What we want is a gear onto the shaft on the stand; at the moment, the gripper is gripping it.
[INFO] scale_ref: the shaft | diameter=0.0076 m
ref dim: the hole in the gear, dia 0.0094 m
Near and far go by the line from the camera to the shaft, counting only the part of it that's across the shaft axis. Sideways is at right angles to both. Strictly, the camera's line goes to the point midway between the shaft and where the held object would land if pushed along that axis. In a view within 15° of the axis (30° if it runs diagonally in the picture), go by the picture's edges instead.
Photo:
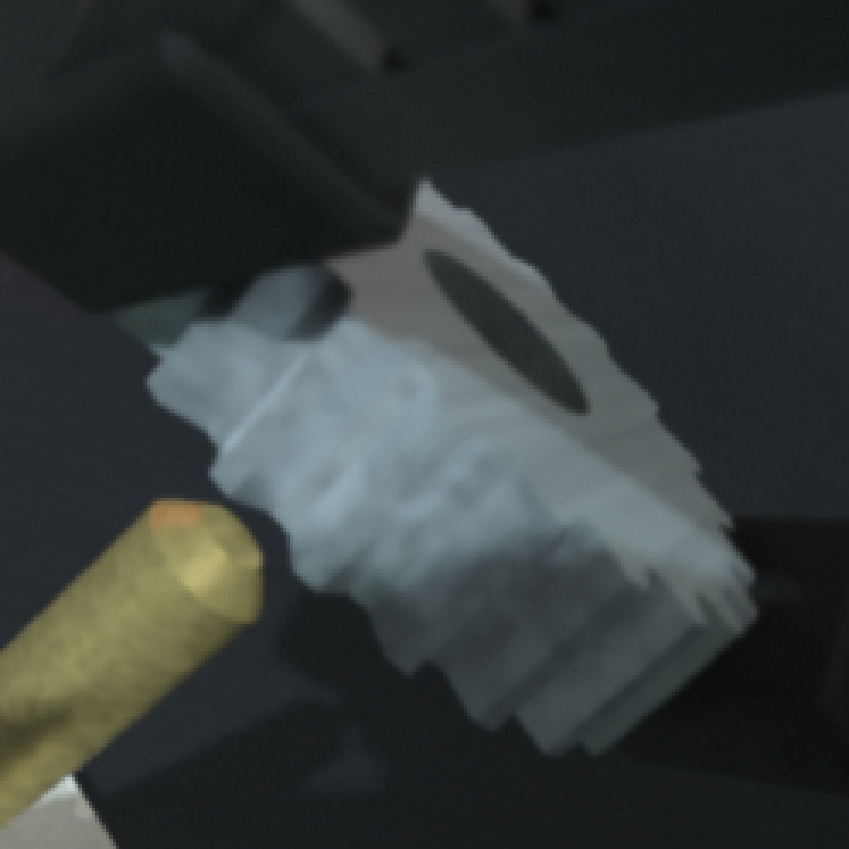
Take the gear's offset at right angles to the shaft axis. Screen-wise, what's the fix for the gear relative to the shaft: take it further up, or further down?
Take it further up on the screen.
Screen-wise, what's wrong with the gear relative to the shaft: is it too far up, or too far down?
It's too far down on the screen.
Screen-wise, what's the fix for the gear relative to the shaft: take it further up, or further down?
Take it further up on the screen.
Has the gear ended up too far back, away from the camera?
No
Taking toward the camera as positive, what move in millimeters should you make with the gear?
-3.4 mm
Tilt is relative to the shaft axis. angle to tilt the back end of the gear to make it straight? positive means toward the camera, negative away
-3°
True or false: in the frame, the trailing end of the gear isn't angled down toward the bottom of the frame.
True
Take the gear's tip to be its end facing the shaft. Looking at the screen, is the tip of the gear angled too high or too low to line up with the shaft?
Too low
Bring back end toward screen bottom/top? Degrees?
Toward screen bottom, 3°
